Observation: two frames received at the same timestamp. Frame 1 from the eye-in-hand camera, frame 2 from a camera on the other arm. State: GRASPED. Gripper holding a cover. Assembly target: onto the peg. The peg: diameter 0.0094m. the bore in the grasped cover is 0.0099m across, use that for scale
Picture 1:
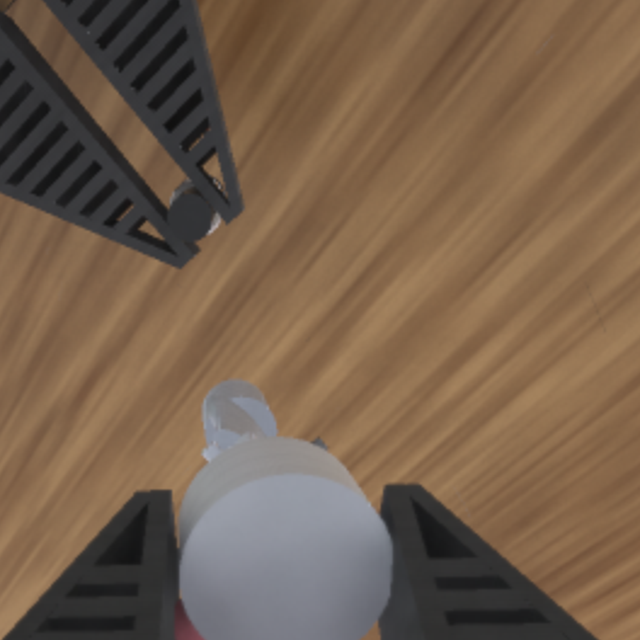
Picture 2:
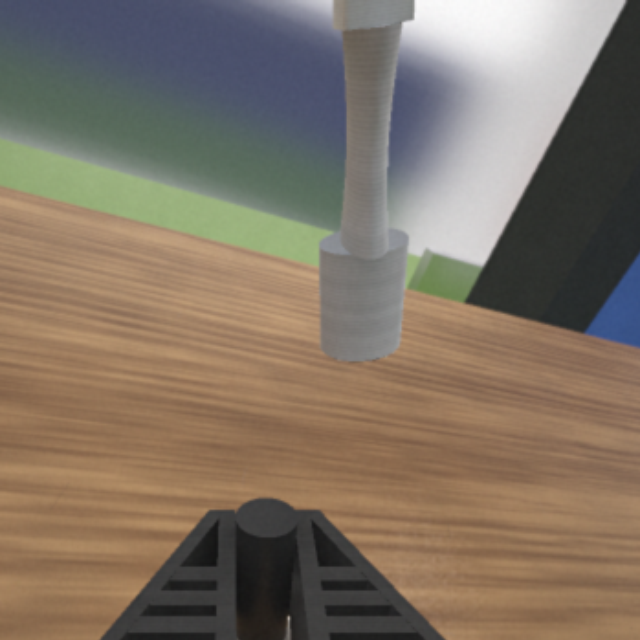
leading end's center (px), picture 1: x=234, y=411
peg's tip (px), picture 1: x=189, y=218
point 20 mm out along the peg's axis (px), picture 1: x=183, y=228
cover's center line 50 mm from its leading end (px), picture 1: x=259, y=488
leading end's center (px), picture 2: x=359, y=344
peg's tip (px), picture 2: x=266, y=516
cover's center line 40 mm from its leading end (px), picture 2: x=370, y=54
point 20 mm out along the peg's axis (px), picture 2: x=273, y=394
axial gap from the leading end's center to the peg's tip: 12 mm
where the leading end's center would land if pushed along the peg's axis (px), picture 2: x=350, y=403
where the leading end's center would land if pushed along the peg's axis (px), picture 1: x=234, y=395
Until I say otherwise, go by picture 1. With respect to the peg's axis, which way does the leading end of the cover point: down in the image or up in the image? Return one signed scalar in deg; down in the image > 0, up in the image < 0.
5
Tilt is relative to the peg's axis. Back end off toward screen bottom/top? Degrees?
Toward screen top, 5°
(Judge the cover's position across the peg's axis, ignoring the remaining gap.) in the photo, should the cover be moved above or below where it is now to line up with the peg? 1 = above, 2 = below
1
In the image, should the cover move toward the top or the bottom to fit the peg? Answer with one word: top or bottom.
top
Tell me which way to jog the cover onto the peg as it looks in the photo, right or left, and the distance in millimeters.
Left, 10 millimeters
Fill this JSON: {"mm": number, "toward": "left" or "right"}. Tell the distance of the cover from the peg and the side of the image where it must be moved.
{"mm": 10, "toward": "left"}
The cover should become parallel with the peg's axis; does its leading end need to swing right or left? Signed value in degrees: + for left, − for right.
-5
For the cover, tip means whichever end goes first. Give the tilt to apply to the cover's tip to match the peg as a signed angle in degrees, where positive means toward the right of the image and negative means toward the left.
+5°
